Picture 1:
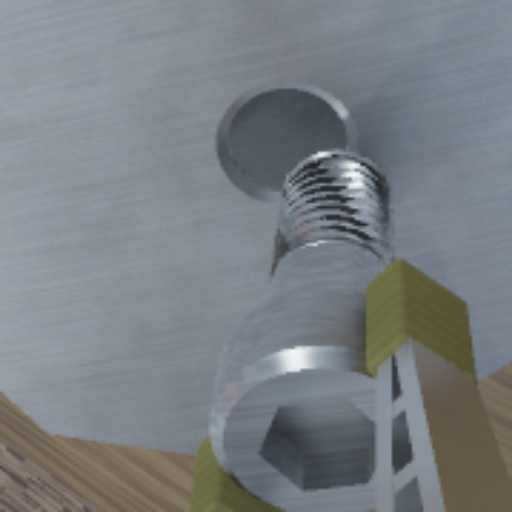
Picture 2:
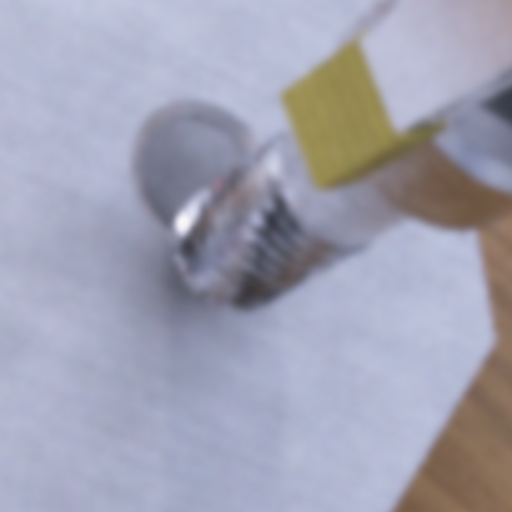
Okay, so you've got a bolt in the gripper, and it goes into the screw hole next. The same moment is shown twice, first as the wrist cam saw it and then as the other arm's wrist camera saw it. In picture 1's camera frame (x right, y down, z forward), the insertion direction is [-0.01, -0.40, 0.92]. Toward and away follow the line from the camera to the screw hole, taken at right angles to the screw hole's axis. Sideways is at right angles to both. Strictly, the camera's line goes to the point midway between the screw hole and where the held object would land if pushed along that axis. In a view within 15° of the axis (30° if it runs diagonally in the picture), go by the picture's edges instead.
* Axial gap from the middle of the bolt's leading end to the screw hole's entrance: 1 mm
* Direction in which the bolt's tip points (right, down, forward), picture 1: [0.02, -0.37, 0.93]
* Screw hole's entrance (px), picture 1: [287, 145]
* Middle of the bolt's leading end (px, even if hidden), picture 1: [336, 195]
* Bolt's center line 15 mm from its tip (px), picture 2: [281, 217]

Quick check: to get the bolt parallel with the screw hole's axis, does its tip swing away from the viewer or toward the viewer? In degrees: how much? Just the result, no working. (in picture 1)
1.8 degrees toward

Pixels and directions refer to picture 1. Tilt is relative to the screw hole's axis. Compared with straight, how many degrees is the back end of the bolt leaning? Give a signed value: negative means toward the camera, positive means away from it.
-1.8°

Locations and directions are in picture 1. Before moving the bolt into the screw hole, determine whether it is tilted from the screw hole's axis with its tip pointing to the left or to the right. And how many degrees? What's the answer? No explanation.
1.8 degrees right

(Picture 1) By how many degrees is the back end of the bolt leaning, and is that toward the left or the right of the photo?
1.8°, toward the left.

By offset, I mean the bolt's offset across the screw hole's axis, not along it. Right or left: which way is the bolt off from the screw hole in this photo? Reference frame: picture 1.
It's off to the right.
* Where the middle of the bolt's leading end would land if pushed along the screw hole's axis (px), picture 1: [336, 190]
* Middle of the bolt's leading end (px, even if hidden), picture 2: [229, 252]
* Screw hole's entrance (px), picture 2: [205, 176]
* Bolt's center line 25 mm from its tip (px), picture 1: [332, 273]
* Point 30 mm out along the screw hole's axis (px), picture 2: [312, 104]

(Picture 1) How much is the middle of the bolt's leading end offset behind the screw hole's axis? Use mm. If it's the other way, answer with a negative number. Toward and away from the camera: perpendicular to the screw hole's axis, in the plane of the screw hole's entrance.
+9
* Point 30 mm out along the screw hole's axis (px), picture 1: [281, 241]
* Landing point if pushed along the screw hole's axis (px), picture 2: [224, 255]

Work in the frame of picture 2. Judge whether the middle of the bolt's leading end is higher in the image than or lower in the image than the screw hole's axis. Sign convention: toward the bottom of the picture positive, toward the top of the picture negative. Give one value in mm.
+12

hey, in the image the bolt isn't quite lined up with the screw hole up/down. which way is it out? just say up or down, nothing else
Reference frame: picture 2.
down

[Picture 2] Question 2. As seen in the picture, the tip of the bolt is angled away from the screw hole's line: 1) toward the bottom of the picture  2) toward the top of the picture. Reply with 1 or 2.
1

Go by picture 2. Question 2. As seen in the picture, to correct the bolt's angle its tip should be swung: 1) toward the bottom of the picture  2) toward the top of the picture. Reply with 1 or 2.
2
